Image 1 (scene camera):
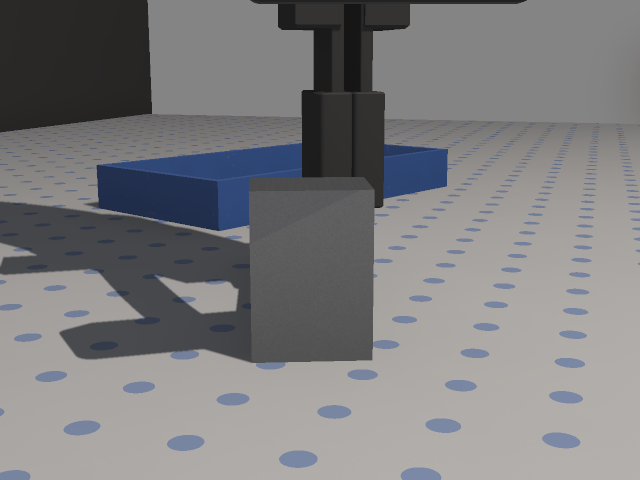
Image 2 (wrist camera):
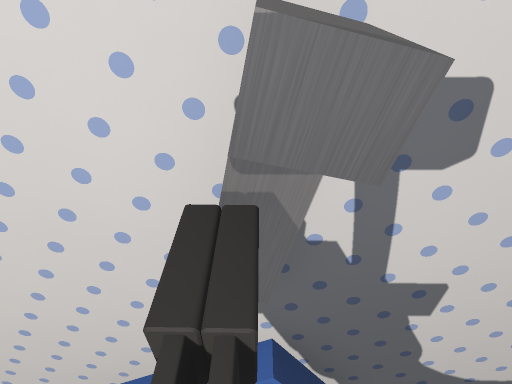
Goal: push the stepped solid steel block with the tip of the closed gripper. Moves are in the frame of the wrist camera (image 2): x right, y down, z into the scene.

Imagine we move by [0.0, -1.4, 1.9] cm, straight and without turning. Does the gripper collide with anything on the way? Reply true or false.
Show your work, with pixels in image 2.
Path of the gripper's tip: [224, 234] to [231, 187]
Height above the table: 3.2 cm to 0.8 cm
After 1.8 cm, a finger hits the stepped solid steel block at [235, 221].
Answer: true

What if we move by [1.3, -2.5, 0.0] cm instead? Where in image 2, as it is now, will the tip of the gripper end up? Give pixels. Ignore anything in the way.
[266, 151]
